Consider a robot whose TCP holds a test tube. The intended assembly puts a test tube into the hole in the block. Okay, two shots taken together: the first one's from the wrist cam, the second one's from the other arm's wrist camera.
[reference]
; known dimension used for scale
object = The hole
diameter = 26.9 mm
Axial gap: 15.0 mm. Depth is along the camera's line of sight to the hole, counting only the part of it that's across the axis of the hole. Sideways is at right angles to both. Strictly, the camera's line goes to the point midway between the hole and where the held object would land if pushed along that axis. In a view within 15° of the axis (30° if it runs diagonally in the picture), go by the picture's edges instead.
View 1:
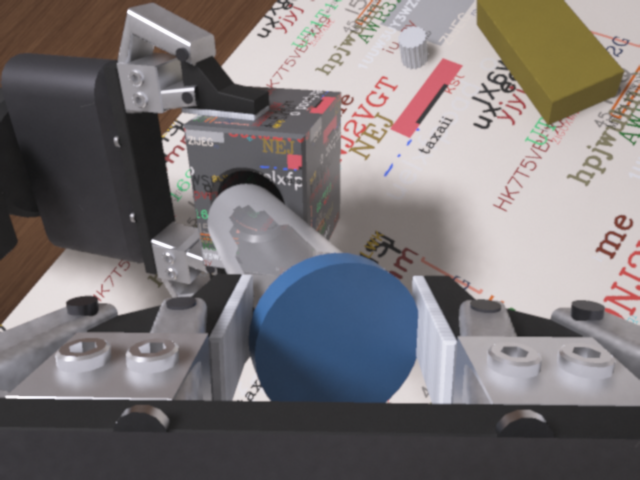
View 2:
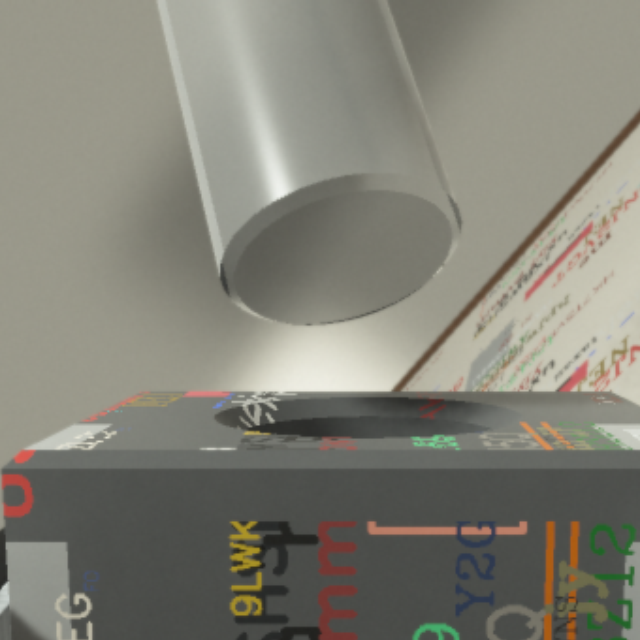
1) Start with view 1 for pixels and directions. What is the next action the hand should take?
Swing the test tube's rear end 15° to the left and 32° away from the viewer, pivoting on its tip. Shift the test tube 2.2 mm to the left and 4.8 mm away from the viewer. Then slide it straight in.
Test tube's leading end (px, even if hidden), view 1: (245, 220)
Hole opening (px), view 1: (248, 206)
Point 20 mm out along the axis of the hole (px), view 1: (227, 232)
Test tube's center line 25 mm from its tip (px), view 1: (259, 239)
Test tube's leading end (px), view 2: (344, 263)
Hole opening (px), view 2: (368, 414)
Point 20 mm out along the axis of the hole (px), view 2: (368, 211)
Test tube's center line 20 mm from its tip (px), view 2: (302, 115)
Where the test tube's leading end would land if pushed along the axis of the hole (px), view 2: (345, 408)
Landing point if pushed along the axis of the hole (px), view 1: (260, 201)

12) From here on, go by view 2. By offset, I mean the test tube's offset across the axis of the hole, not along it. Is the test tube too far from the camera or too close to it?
Too far from the camera, by 4.8 mm.

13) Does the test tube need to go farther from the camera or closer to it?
Closer to the camera, by 4.8 mm.
